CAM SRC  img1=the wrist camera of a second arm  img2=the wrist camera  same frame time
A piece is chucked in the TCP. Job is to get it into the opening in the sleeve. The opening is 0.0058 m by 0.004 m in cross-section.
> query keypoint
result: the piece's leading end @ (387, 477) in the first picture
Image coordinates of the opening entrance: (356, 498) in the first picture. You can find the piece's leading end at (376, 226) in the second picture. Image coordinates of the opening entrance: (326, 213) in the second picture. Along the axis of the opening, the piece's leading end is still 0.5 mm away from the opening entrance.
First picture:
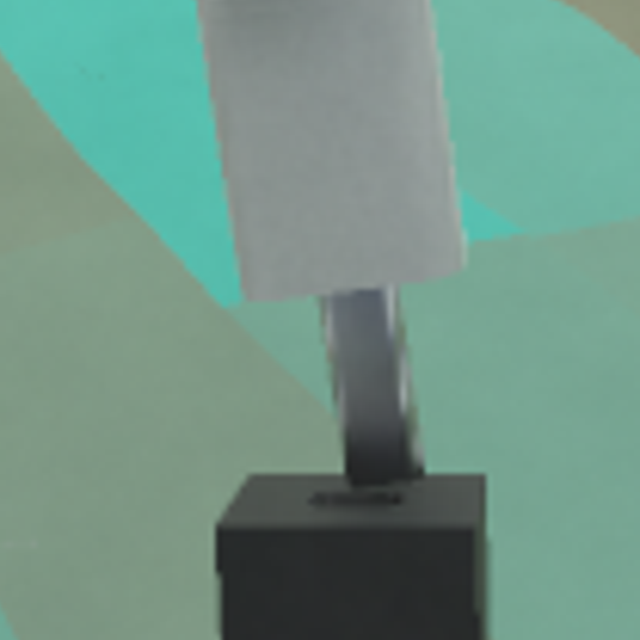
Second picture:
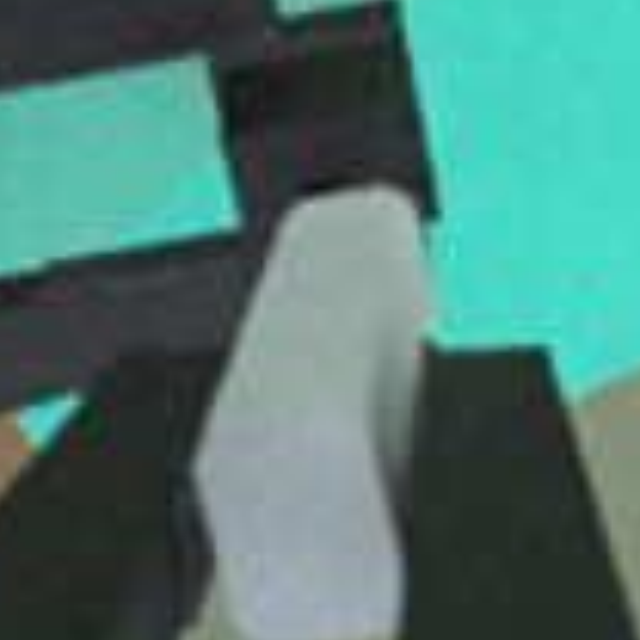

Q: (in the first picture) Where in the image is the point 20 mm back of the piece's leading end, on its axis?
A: (340, 175)
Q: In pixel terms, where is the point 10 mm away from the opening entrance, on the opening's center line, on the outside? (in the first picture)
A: (352, 342)
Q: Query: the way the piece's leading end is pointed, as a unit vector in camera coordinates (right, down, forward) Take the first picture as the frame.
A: [0.12, 0.95, 0.28]
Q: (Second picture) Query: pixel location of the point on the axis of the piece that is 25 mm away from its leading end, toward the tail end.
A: (348, 338)
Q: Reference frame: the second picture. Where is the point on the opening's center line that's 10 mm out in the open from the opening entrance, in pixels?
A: (328, 266)
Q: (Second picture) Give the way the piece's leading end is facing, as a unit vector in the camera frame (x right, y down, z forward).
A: [-0.03, -0.18, 0.98]
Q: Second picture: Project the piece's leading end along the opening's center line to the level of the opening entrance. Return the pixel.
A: (376, 223)
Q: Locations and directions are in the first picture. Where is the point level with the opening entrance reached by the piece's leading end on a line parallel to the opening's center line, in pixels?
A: (387, 485)
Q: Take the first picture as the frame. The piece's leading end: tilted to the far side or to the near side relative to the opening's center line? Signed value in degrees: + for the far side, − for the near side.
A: +4
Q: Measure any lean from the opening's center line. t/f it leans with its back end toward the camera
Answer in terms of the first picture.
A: true
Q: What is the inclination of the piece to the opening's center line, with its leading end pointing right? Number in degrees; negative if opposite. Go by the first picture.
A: +7
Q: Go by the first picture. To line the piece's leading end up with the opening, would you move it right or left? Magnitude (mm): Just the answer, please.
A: 2.0 mm left
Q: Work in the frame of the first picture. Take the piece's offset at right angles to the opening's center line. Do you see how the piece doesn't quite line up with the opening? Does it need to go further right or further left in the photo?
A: It needs to go further left.
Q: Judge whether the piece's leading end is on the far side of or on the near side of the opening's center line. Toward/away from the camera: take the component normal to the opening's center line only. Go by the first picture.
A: Far side
